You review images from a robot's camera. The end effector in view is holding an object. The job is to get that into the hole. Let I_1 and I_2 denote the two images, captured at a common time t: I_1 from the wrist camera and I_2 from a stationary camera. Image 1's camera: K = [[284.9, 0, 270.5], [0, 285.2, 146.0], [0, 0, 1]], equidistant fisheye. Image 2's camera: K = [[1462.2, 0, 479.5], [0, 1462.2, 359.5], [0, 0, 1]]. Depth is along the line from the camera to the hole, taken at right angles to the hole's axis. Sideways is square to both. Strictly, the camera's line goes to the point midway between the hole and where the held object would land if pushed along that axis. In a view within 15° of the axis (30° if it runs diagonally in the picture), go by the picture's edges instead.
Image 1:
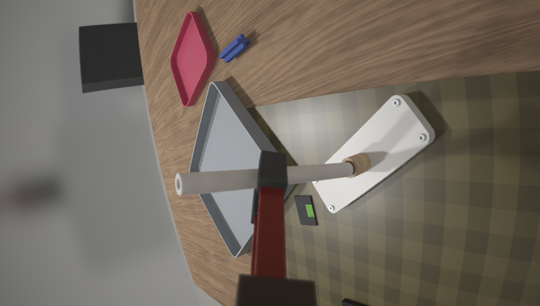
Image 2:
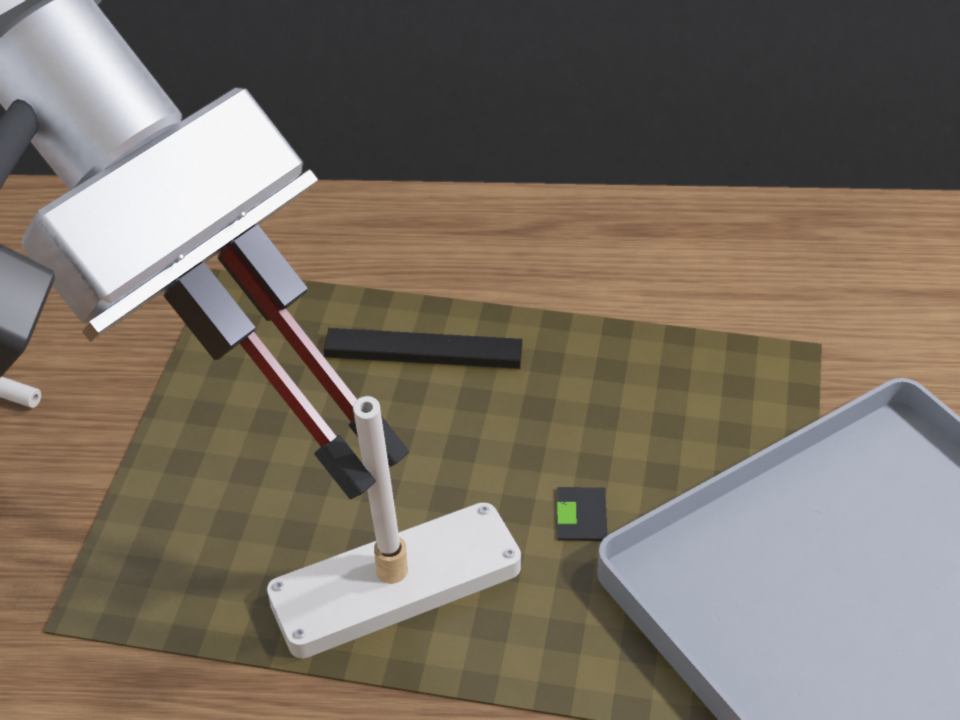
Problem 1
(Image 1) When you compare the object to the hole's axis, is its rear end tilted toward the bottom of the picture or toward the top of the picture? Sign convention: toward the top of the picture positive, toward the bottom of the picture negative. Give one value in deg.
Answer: 10
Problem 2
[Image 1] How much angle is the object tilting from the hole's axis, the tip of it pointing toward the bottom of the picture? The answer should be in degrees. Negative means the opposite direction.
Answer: 10
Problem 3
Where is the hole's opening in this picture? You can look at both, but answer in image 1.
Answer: (348, 168)
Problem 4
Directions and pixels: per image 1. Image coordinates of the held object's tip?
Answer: (347, 169)
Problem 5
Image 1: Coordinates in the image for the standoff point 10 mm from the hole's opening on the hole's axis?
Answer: (340, 171)
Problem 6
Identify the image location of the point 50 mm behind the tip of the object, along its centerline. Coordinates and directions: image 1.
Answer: (293, 175)
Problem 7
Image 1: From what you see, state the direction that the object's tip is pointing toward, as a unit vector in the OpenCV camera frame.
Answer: [0.81, -0.01, 0.59]
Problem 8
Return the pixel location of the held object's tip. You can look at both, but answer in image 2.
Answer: (388, 543)
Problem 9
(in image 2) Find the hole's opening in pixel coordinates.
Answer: (390, 547)
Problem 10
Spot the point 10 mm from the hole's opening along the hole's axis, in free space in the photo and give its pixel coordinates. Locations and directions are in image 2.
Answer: (388, 534)
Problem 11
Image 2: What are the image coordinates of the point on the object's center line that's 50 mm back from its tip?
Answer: (379, 490)
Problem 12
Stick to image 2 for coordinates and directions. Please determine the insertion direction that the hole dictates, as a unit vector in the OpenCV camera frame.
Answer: [0.01, 0.70, 0.72]
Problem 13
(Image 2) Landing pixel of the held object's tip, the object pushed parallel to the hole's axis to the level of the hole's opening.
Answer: (388, 546)
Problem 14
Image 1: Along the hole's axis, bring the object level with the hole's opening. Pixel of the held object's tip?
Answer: (349, 168)
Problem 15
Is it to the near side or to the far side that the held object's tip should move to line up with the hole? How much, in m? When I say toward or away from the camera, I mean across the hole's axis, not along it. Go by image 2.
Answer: Near side, 0.0005 m
